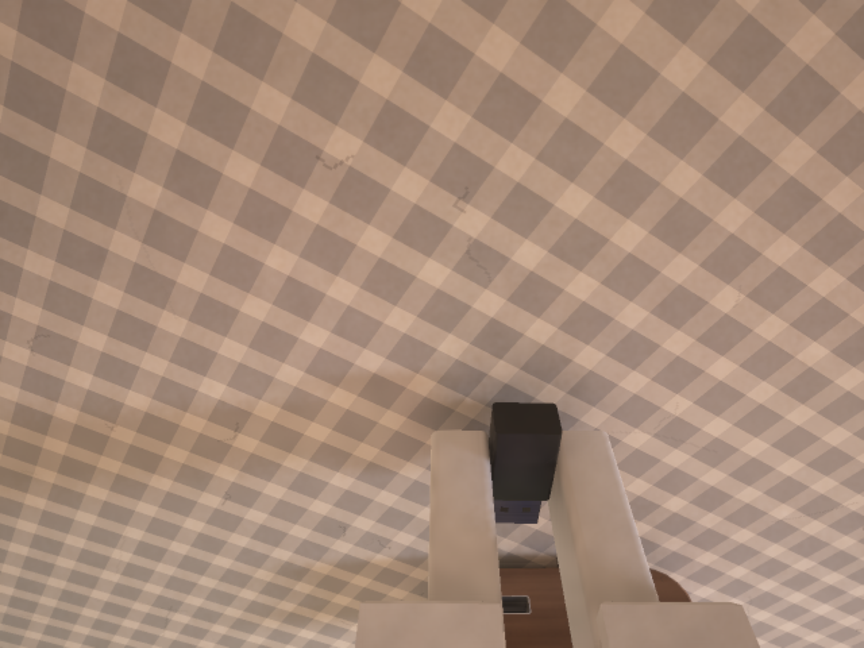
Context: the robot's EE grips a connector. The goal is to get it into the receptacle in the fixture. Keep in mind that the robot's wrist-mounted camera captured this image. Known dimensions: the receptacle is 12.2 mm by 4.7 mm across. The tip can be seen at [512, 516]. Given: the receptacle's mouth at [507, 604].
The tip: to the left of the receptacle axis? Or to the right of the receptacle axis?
Left
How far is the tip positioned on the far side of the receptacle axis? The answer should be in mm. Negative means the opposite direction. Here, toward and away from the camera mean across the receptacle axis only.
0.1
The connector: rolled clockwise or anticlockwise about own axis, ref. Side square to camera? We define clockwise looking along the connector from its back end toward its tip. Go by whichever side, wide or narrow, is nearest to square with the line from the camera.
Anticlockwise
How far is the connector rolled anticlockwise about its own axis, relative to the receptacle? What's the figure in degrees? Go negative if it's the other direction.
0.0
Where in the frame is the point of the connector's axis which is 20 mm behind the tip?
[520, 462]
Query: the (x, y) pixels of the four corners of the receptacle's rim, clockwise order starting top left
[486, 597], [528, 596], [530, 612], [487, 613]
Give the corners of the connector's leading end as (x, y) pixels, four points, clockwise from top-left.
[487, 508], [535, 508], [537, 524], [488, 523]
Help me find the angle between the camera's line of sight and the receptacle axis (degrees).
28.3
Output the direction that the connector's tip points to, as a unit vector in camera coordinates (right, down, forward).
[-0.01, 0.81, 0.59]
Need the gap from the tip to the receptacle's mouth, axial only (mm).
41.9
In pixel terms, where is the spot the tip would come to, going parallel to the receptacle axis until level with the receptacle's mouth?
[505, 604]
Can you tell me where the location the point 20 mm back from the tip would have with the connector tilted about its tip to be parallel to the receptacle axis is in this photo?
[516, 462]
